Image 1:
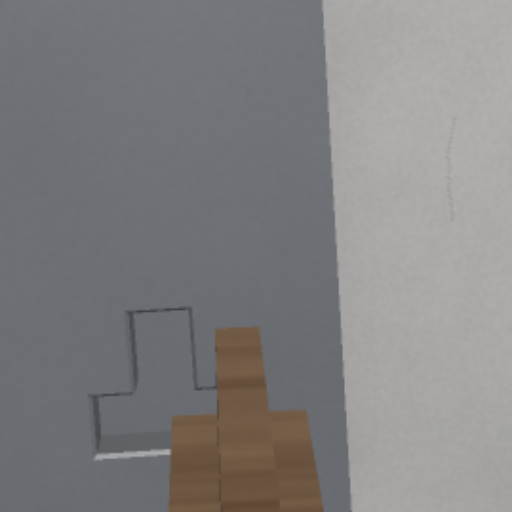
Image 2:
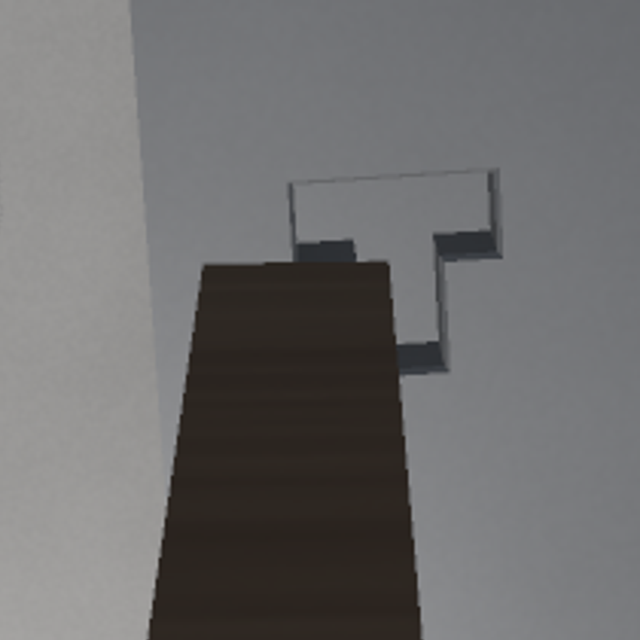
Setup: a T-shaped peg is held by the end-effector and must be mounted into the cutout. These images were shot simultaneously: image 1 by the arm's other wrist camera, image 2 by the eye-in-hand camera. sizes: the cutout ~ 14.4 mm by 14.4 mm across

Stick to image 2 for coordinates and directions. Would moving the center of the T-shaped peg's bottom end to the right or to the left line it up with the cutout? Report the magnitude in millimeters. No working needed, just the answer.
8 mm right
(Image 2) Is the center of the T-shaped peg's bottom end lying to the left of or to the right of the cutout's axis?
Left
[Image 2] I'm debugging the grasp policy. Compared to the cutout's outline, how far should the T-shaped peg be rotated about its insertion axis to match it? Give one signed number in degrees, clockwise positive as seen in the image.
-2°
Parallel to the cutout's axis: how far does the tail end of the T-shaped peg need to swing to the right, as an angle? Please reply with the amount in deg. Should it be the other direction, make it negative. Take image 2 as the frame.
2
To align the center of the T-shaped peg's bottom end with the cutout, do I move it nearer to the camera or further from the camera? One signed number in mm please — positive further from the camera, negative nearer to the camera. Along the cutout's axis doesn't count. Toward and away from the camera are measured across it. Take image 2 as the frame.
-1
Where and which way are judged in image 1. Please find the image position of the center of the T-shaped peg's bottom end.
(238, 389)
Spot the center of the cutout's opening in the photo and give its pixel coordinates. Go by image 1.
(163, 382)
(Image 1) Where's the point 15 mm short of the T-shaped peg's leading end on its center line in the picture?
(243, 460)
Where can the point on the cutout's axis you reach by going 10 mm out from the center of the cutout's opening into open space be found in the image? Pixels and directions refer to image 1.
(157, 425)
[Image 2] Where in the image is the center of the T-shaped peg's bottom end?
(297, 348)
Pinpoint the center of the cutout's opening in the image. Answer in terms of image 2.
(399, 275)
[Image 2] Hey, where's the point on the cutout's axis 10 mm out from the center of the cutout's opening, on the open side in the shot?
(410, 331)
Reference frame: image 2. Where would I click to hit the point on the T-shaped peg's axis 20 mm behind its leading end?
(294, 487)
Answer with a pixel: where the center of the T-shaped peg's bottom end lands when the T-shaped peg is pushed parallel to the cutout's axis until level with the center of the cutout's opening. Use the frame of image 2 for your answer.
(294, 306)
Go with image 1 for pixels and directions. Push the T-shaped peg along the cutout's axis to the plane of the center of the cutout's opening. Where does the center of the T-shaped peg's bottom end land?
(239, 360)
